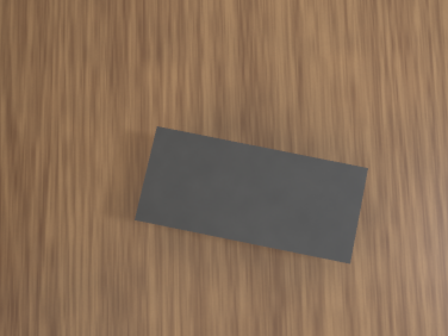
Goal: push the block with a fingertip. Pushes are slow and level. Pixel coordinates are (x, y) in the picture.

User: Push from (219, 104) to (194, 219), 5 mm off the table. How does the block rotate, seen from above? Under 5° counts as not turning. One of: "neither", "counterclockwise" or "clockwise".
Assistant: counterclockwise
